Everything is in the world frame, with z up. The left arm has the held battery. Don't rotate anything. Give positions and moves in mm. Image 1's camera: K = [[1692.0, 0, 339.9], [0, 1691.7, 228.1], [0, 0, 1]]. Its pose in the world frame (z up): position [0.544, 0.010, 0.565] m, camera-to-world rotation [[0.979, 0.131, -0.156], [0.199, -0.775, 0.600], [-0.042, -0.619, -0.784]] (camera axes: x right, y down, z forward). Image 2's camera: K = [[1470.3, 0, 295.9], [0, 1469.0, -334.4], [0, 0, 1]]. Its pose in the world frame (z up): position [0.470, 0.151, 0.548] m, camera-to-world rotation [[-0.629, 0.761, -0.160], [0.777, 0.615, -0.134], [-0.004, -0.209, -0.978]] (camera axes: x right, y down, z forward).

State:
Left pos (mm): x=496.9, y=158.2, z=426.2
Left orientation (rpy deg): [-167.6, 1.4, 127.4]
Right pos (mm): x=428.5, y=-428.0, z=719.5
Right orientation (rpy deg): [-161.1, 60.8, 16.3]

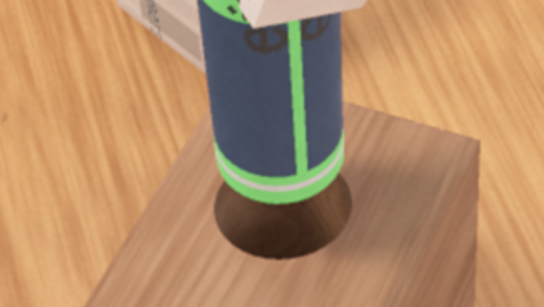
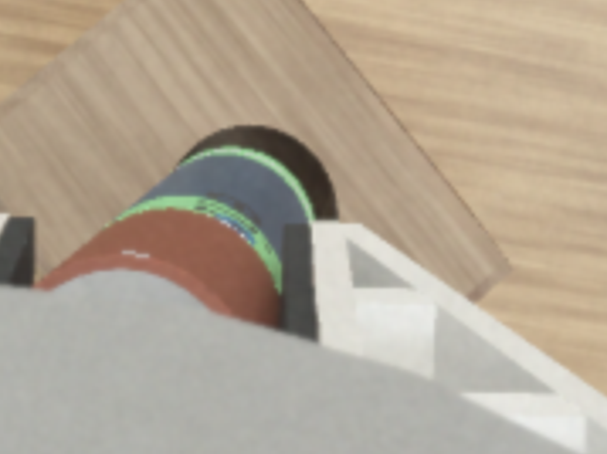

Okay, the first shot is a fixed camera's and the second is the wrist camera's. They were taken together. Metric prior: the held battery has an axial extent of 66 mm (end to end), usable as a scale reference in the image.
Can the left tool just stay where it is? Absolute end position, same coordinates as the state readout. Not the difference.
x=496.9, y=158.2, z=426.2
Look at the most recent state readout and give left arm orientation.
[-167.6, 1.4, 127.4]
